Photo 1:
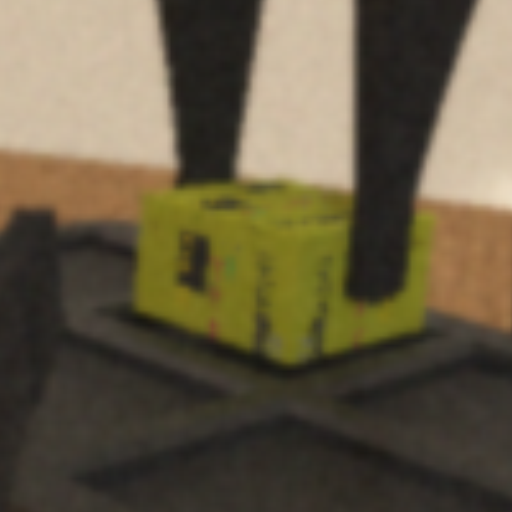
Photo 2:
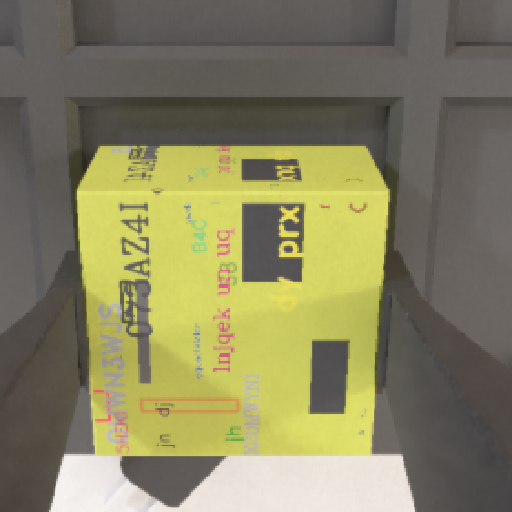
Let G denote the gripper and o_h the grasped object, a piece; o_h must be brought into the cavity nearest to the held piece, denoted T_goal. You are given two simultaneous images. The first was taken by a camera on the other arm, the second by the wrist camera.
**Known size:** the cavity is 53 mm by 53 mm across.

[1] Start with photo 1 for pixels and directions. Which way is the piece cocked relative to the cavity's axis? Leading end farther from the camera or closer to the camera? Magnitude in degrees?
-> 0°
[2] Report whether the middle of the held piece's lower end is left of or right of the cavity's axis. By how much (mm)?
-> right, 1.8 mm
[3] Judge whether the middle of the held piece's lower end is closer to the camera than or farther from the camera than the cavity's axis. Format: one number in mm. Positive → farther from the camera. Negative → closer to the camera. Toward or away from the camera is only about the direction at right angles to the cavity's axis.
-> +1.7
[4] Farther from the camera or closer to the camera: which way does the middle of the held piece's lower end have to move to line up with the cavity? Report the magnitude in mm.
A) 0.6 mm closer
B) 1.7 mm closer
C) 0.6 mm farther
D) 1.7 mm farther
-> B
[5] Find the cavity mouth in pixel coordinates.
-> [271, 322]
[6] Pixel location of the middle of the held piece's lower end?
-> [279, 320]
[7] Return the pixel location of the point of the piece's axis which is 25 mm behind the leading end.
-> [289, 209]
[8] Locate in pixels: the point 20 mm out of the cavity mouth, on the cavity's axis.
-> [279, 233]
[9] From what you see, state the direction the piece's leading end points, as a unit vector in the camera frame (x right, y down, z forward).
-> [-0.09, 0.97, 0.23]
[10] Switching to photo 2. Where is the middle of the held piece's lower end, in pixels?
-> [232, 268]
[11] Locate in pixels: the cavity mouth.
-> [234, 255]
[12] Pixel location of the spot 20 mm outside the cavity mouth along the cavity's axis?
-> [234, 300]
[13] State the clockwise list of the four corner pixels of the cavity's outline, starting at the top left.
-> [76, 108], [392, 108], [372, 384], [95, 384]
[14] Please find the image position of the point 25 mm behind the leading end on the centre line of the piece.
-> [232, 329]
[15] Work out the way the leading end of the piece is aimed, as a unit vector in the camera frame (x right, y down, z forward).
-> [0.00, -0.40, 0.92]
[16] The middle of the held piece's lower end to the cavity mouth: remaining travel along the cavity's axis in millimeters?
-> 0.2 mm
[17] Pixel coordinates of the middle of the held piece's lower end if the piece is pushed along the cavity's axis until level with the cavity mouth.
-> [232, 267]
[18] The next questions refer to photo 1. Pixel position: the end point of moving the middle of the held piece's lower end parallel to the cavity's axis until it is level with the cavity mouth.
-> [279, 320]
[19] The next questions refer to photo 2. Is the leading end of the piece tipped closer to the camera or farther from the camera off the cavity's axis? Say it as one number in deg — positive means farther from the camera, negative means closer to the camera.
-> 0
